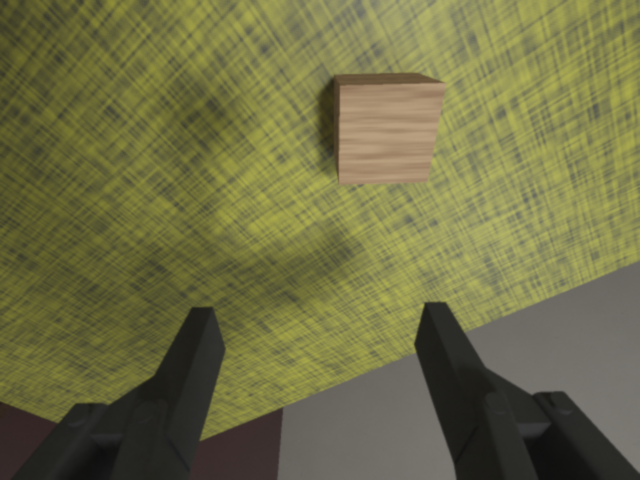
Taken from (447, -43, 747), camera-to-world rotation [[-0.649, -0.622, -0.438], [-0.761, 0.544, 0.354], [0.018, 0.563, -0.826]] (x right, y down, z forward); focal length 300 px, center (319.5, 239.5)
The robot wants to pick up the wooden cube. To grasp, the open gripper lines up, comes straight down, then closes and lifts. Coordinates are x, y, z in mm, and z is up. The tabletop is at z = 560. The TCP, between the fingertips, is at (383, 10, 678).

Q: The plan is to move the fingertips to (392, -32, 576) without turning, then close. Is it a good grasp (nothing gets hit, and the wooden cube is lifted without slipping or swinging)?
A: Yes
